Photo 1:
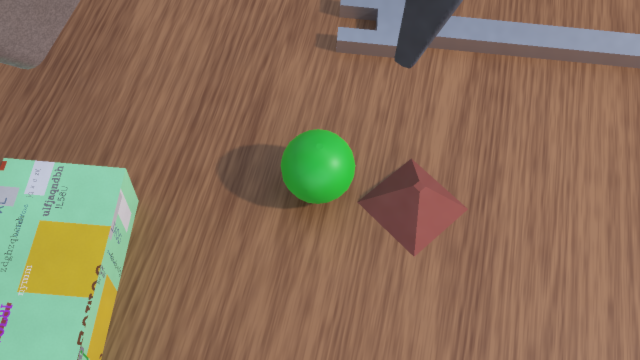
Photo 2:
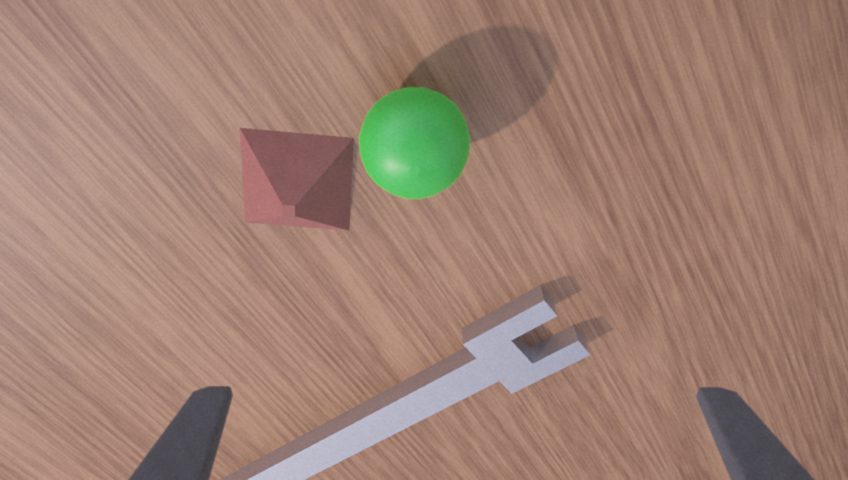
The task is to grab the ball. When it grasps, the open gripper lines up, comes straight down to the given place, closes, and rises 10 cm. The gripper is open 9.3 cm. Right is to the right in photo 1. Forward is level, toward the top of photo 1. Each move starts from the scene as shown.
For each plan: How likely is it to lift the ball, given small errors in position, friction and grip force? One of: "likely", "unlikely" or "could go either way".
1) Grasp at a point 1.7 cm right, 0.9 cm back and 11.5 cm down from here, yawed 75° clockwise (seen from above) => could go either way
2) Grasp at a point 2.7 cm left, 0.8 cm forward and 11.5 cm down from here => unlikely
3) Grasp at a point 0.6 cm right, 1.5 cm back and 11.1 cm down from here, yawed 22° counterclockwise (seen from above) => unlikely
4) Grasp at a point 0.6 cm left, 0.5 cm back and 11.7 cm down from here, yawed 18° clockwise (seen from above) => unlikely
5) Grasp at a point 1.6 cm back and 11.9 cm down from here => unlikely
